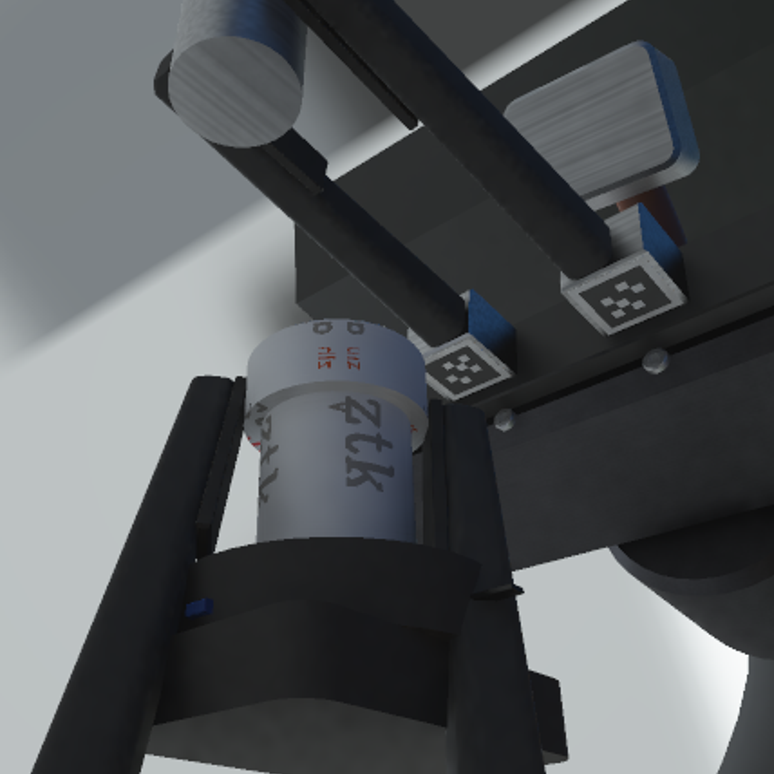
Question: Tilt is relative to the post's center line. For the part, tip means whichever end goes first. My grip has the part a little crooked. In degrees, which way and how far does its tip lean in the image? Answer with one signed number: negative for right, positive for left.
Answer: 2°
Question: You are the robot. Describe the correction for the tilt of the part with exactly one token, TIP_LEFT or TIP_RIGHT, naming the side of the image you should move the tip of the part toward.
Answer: TIP_RIGHT
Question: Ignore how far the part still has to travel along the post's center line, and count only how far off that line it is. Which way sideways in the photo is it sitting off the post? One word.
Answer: right
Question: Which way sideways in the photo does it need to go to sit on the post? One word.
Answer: left
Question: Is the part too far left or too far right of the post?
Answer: right
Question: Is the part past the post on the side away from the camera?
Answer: Yes
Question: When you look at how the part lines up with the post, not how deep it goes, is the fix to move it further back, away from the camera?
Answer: No
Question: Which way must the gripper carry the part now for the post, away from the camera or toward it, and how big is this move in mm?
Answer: Toward the camera, 28 mm.
